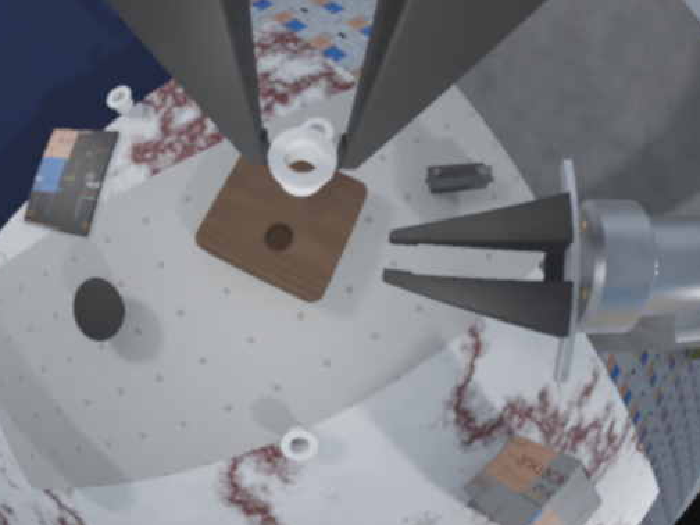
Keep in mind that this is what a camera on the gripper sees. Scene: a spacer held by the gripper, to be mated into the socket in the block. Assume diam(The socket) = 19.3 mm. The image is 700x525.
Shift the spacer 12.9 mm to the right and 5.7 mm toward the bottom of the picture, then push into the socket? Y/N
No. That move goes the wrong way. Move the spacer 12.9 mm to the left and 5.7 mm toward the bottom of the picture. Then push it straight in.
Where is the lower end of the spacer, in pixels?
(301, 174)
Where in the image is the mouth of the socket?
(278, 236)
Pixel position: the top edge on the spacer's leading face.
(301, 154)
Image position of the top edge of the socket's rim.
(279, 222)
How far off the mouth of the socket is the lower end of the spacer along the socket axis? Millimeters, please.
Can't tell exactly when looking along the axis: about 72 to 94 mm. A side view would settle it.
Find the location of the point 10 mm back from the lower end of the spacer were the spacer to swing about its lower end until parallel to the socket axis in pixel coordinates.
(302, 164)
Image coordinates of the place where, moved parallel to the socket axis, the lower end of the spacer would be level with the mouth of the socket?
(297, 228)
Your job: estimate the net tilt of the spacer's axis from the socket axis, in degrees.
0 degrees
